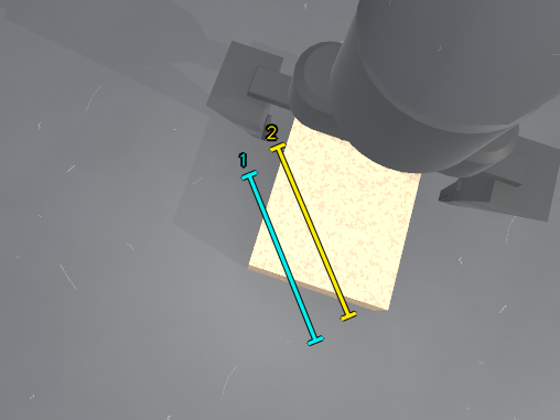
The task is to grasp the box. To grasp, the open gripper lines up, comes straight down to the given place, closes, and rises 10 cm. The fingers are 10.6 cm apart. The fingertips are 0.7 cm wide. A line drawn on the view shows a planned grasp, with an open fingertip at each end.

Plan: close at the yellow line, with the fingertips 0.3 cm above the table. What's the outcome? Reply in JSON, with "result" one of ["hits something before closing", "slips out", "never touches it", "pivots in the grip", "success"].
{"result": "hits something before closing"}
